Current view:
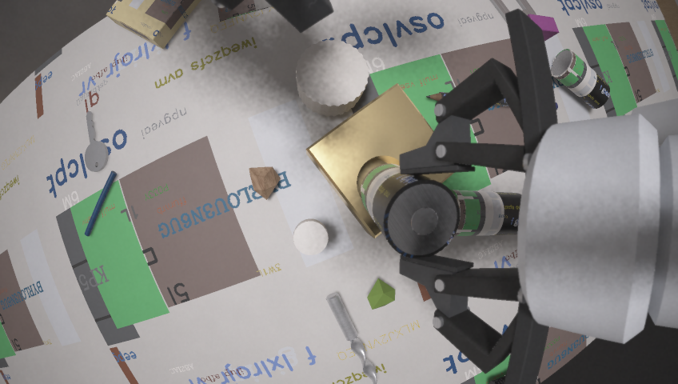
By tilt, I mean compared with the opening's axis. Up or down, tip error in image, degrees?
Up 10.5°
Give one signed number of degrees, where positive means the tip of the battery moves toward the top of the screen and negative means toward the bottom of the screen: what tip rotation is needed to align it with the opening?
-10.5
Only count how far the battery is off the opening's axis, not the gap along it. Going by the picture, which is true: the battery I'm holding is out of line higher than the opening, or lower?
lower
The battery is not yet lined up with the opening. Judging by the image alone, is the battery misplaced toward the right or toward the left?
Toward the left
